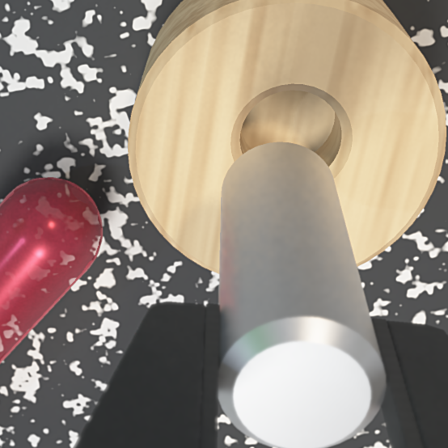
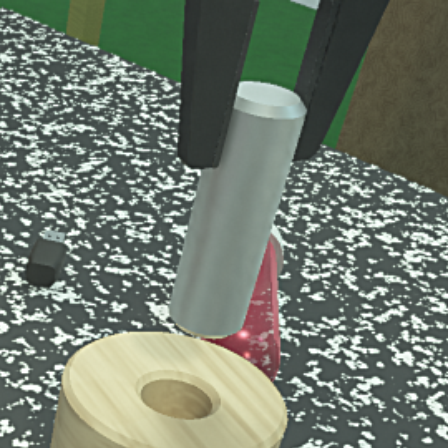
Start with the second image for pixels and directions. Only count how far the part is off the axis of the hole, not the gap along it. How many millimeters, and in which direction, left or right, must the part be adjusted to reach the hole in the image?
1.8 mm, left
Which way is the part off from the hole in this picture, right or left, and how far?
Right, 1.8 mm
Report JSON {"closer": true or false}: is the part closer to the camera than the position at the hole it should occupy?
{"closer": false}
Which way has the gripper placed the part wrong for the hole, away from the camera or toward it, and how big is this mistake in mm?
Away from the camera, 3.3 mm.
